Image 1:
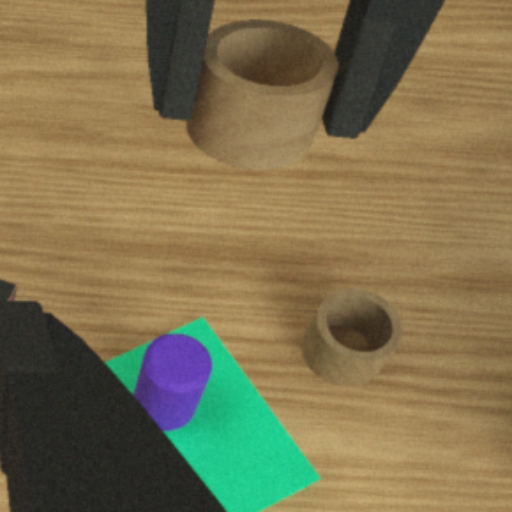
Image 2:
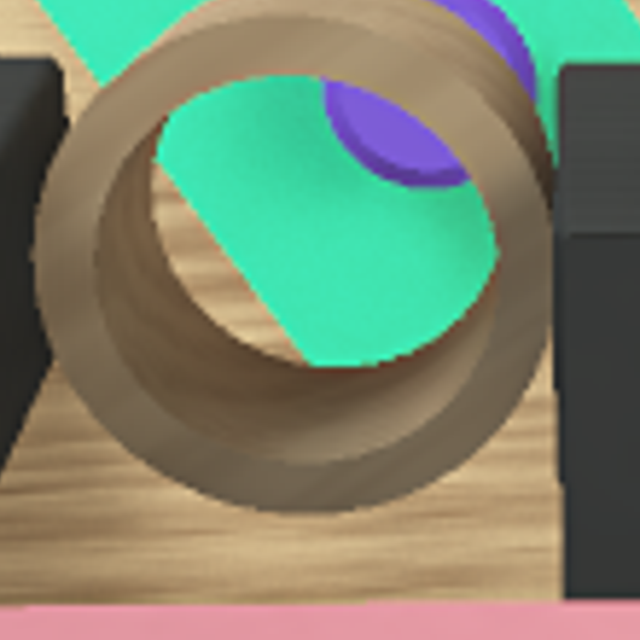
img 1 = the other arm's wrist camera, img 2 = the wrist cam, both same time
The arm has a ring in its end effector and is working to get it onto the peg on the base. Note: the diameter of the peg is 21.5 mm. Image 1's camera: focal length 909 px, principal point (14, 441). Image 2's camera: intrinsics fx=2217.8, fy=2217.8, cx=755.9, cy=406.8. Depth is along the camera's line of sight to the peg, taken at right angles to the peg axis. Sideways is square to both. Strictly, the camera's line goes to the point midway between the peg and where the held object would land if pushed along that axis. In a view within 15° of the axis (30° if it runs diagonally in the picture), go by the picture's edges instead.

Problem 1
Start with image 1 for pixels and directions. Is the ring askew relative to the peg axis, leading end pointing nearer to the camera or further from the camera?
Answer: nearer
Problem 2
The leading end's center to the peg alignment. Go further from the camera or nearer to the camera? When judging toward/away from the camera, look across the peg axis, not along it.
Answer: nearer
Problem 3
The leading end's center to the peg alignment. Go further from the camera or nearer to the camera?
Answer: nearer
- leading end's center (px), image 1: (248, 131)
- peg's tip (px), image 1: (179, 359)
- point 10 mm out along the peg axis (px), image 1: (184, 342)
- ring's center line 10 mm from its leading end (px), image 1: (259, 91)
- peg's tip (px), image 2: (426, 84)
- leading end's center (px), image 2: (331, 200)
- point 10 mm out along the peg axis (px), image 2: (419, 82)
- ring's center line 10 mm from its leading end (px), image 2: (314, 238)
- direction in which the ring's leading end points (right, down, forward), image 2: [-0.08, -0.31, 0.95]
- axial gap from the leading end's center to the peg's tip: 87.6 mm
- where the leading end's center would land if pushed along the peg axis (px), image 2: (426, 168)
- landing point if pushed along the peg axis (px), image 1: (180, 335)
